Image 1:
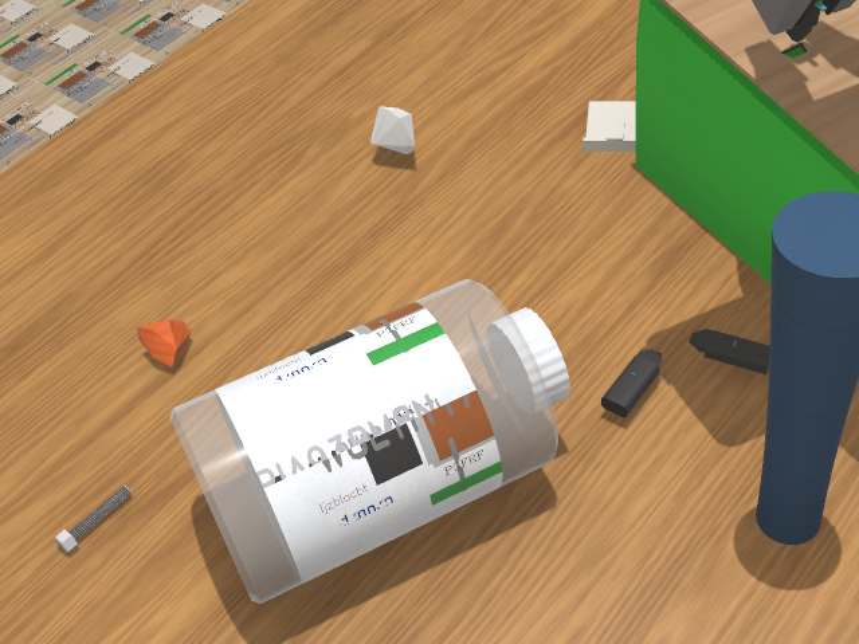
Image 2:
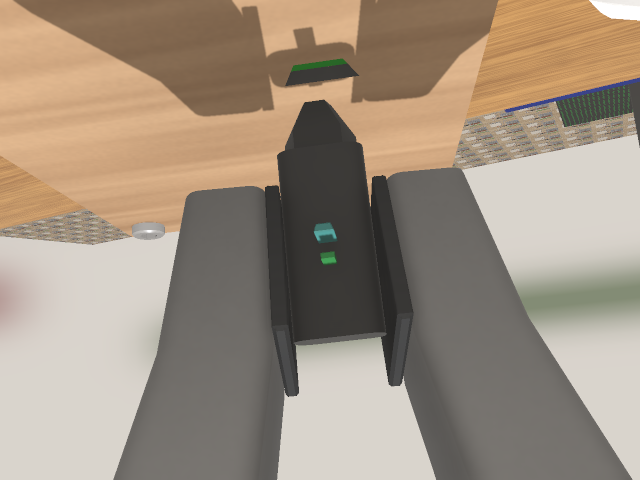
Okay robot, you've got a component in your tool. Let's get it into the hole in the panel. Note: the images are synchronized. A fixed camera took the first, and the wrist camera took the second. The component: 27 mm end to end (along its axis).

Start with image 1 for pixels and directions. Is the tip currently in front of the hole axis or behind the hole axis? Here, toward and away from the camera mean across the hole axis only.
Behind
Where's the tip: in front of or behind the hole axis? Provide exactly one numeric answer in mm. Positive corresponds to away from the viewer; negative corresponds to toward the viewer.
+1
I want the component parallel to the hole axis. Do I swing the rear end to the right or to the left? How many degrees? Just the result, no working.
0 deg
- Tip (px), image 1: (798, 39)
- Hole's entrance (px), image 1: (795, 51)
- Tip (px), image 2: (315, 104)
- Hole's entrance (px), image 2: (320, 71)
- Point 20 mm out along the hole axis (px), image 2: (338, 240)
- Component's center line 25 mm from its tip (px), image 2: (338, 322)
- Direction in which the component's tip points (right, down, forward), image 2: [-0.10, -0.96, 0.25]
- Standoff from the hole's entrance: 4 mm
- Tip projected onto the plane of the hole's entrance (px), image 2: (312, 76)
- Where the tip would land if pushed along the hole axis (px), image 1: (796, 48)
